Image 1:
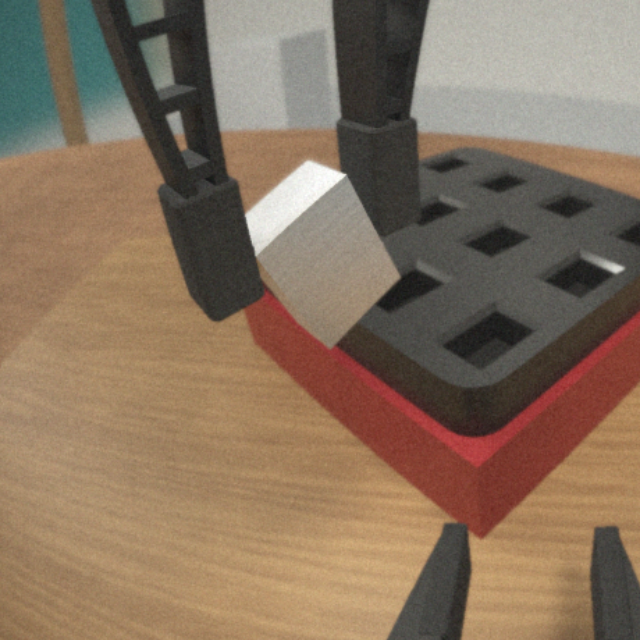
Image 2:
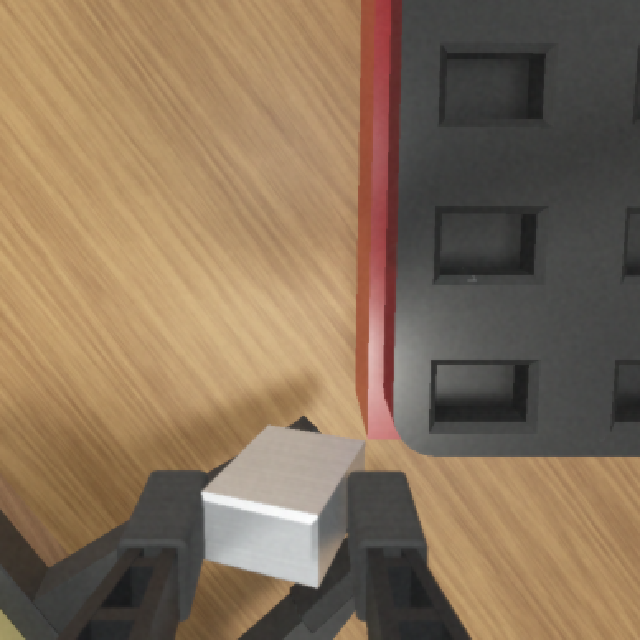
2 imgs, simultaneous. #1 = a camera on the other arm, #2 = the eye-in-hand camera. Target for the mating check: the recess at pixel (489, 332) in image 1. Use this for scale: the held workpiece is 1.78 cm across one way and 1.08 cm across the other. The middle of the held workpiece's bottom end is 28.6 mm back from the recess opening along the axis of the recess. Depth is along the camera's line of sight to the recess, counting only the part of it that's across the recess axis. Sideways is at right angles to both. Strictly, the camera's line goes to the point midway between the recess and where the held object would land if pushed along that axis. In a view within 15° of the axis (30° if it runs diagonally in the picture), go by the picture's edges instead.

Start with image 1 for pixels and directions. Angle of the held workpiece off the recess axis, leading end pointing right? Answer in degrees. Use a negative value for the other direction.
15
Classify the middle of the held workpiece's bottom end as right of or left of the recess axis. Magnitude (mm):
left, 29 mm
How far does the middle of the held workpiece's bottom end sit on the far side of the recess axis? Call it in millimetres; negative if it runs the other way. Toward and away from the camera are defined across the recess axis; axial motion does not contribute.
-24
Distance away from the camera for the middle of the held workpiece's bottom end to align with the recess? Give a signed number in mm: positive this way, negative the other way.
24
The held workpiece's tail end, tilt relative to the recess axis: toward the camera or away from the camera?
toward
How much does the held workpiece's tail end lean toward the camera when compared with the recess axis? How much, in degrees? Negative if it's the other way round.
15
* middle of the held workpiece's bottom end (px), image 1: (350,303)
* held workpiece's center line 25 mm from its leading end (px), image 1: (283,202)
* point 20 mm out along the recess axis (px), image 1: (489,263)
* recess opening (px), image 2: (484,396)
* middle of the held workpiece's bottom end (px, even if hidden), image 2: (316,459)
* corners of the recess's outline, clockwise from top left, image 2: (438,367), (532,367), (528,425), (436,425)
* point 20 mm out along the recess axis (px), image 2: (514,435)
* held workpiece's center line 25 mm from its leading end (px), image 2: (257,540)
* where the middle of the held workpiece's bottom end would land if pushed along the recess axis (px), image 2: (313,398)
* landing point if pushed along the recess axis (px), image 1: (372,413)
